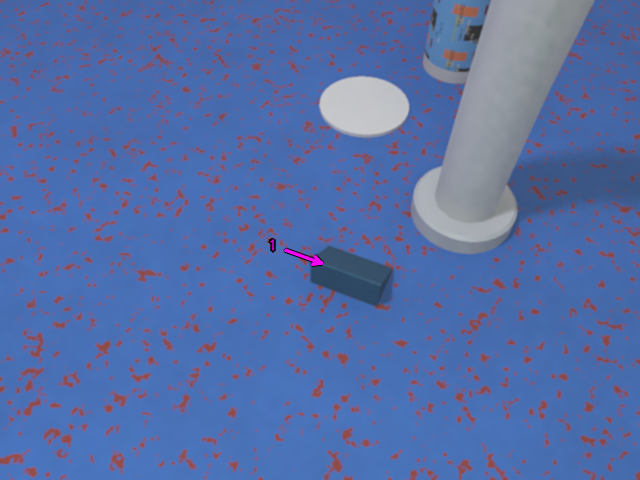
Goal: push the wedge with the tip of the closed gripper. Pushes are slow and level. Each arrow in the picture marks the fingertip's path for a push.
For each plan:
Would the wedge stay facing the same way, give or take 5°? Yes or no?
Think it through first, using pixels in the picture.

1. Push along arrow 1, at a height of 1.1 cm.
Center of mass: (350, 273)
Path: (285, 250) to (321, 263)
The line of the push goes through the center of mass.
That leaves almost no lever to turn it.
Answer: Yes
